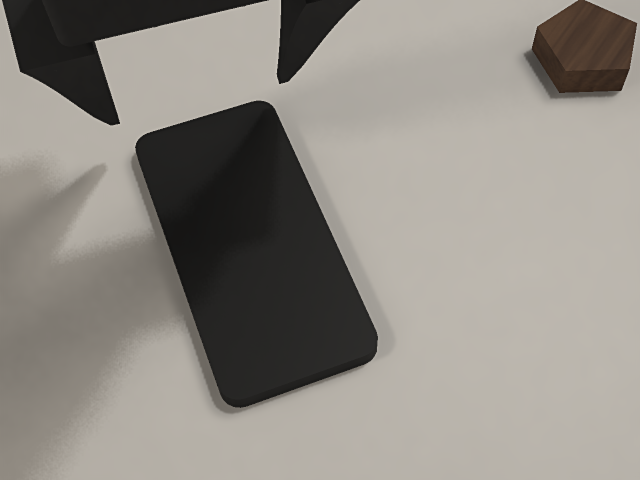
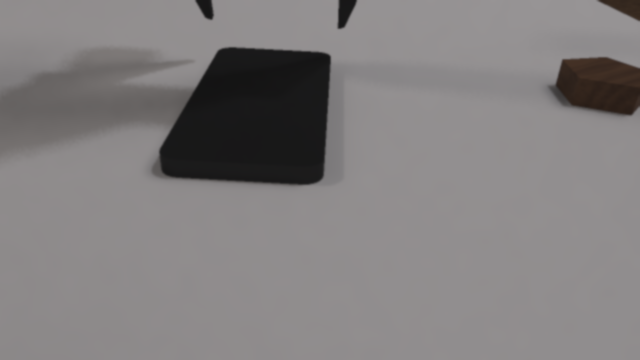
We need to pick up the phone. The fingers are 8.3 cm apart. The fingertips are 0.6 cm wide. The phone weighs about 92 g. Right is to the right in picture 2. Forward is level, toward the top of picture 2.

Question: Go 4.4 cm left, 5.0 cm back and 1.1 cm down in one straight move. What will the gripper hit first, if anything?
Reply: Nothing
